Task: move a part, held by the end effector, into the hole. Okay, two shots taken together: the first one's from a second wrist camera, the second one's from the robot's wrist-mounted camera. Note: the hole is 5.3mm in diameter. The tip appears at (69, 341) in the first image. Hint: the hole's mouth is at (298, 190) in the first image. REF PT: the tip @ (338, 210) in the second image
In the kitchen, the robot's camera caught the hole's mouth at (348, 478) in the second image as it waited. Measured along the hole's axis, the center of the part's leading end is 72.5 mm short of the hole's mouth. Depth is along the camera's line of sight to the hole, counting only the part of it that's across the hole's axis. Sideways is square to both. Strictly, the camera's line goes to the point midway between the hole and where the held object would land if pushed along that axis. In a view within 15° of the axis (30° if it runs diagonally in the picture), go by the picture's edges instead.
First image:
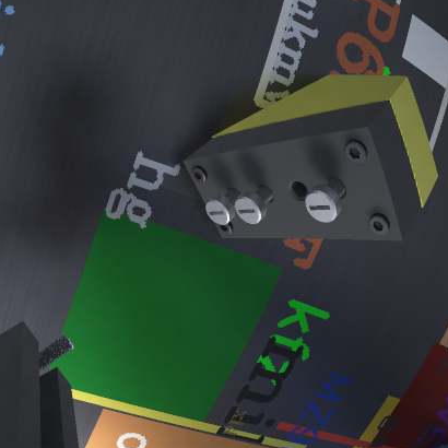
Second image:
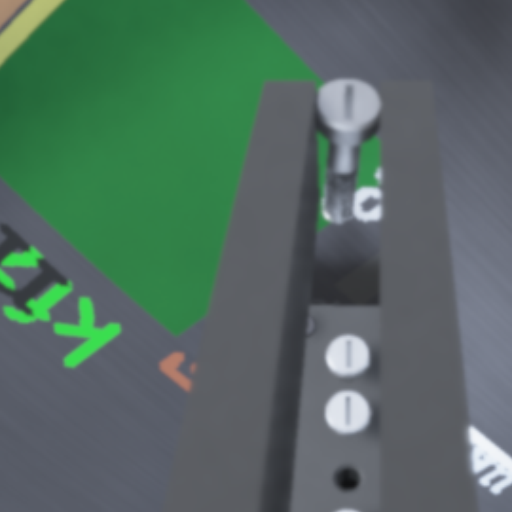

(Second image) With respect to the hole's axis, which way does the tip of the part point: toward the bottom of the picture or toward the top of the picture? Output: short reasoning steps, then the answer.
Tip at (338, 210)
20 mm back along its center line: (346, 130)
If it were straight, that would be at (335, 144)
The difference has a component of 15.0 px toward the top of the picture
At about 5.99 px/mm, that's 15.0 / 5.99 = 2.5 mm
Its rear end leans asin(2.5 / 20) = 7° that way, so its tip points toward the bottom of the picture
Answer: down

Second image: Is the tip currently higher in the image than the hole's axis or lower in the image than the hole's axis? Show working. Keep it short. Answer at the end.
Tip at (338, 210), hole at (348, 478)
Gap along the axis ≈ 72.5 mm
Pushed straight in, it lands at (345, 353)
Its miss has a component of 125.0 px toward the top of the picture
Scale that way ≈ 4.19 px/mm
Offset = 125.0 / 4.19 = 29.8 mm
Answer: higher

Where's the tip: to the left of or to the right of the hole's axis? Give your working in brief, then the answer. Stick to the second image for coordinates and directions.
Tip at (338, 210), hole at (348, 478)
Gap along the axis ≈ 72.5 mm
Pushed straight in, it lands at (345, 353)
Its miss has a component of 5.0 px to the left
Scale that way ≈ 4.47 px/mm
Offset = 5.0 / 4.47 = 1.1 mm
Answer: left

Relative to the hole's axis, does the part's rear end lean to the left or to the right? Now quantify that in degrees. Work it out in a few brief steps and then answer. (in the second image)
Tip at (338, 210)
20 mm back along its center line: (346, 130)
If it were straight, that would be at (335, 144)
The difference has a component of 10.5 px to the right
At about 7.11 px/mm, that's 10.5 / 7.11 = 1.5 mm
Its rear end leans asin(1.5 / 20) = 4° that way, so its tip points to the left
Answer: right, 4°
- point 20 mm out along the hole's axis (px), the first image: (263, 228)
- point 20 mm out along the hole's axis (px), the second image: (347, 461)
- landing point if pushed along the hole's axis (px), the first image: (228, 199)
